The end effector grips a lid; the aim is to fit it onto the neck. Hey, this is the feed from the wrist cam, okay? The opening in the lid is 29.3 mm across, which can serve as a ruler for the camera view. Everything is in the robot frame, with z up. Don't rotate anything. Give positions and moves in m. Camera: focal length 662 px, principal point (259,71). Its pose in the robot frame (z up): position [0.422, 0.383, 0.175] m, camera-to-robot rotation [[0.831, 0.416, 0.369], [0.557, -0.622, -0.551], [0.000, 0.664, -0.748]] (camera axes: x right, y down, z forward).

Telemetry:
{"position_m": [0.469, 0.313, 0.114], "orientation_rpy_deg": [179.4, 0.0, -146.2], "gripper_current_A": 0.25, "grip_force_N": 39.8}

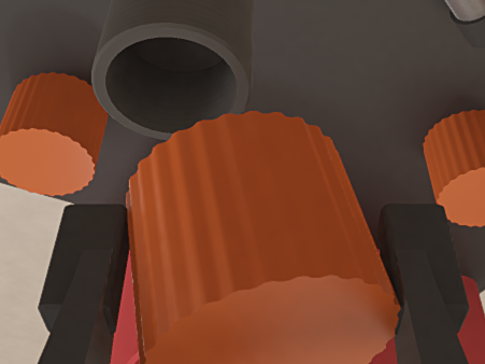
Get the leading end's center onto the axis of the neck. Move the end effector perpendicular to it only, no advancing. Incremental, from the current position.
[-0.013, -0.002, 0.000]
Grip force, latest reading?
39.8 N
